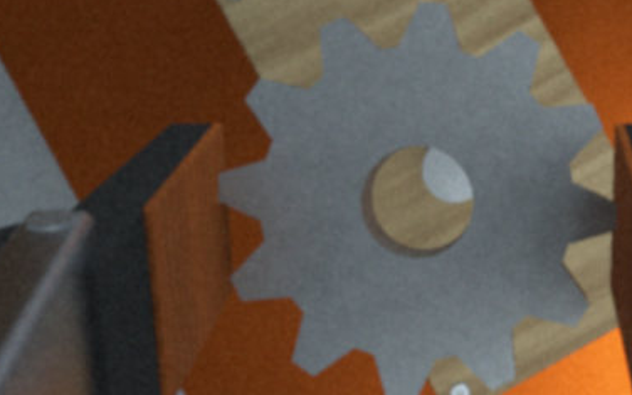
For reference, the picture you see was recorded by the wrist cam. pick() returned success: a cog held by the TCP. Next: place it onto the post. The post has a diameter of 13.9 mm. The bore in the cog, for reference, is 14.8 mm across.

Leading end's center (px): (423, 196)
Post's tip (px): (454, 170)
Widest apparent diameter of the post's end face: 65 px
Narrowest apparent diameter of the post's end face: 64 px
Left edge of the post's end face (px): (422, 170)
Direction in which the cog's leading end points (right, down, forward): [0.01, 0.03, 1.00]
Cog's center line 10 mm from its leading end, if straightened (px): (418, 201)
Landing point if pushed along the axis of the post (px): (451, 172)
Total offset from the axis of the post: 1 mm
